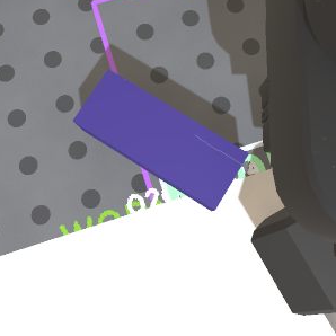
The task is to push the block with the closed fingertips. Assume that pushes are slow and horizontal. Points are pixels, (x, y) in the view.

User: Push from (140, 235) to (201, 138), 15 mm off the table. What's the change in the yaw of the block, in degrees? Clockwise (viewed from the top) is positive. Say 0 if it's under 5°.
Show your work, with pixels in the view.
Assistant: In the view, it goes mostly up.
The center of mass is at (160, 141).
The push's line passes right of the center of mass.
Pushing up, right of the center of mass, turns it counterclockwise.
Answer: -51
